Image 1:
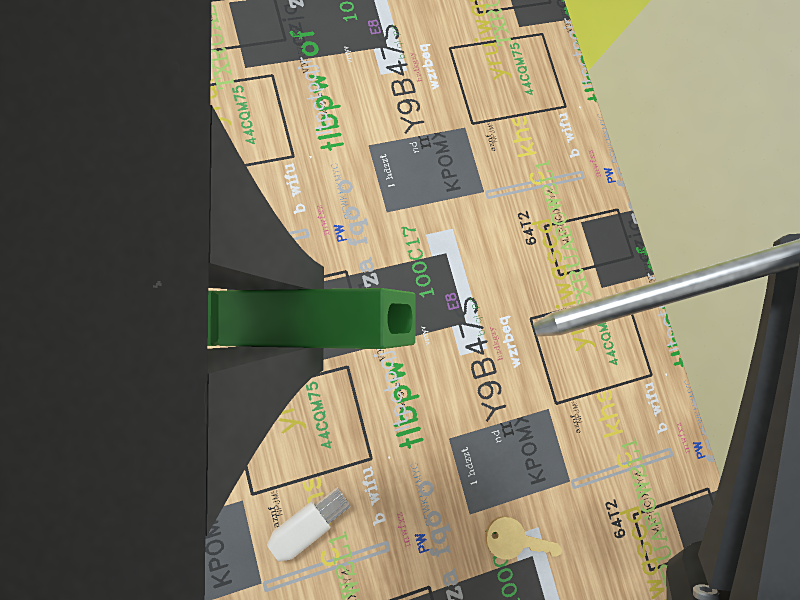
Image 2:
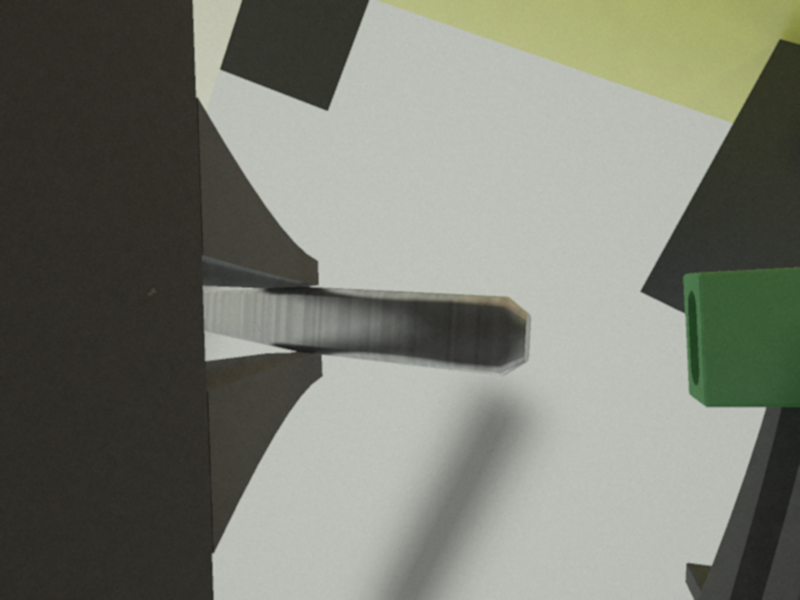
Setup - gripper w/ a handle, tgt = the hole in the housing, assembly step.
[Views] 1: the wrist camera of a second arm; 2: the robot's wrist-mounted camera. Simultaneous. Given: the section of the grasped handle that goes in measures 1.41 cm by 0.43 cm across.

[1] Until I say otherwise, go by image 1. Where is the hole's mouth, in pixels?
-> [400, 318]

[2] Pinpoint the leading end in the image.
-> [535, 329]

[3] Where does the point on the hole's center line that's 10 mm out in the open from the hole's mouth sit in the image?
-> [448, 318]

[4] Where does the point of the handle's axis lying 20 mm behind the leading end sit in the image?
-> [641, 298]

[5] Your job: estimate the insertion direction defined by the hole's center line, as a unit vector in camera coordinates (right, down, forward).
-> [-0.95, 0.01, 0.32]

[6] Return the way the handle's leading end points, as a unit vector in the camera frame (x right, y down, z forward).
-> [-0.93, 0.30, 0.21]

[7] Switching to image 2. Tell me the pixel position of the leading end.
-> [527, 338]

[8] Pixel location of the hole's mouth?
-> [693, 337]

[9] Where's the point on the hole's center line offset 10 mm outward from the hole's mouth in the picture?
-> [629, 339]

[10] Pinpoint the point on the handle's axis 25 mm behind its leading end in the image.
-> [402, 327]

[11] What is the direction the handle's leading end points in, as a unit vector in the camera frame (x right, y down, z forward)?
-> [0.86, 0.05, -0.50]

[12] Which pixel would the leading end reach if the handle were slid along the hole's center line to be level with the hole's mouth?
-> [696, 332]

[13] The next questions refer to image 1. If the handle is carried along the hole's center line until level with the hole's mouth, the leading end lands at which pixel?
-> [402, 328]

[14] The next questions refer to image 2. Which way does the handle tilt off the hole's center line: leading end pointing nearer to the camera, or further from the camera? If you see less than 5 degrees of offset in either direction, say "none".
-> nearer

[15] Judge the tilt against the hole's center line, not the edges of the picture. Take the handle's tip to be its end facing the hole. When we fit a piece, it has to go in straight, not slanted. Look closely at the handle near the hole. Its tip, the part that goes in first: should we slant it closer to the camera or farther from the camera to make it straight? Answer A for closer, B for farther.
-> B

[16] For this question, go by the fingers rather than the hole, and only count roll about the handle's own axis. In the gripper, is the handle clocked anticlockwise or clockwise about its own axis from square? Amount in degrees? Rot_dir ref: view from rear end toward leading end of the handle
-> 0.8 degrees anticlockwise

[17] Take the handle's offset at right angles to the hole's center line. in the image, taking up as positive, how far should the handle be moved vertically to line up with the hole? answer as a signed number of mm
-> -0.8 mm

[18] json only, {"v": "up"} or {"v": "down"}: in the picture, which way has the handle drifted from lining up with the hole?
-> {"v": "up"}

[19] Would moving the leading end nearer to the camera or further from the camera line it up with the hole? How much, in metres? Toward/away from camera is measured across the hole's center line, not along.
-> 0.0021 m further
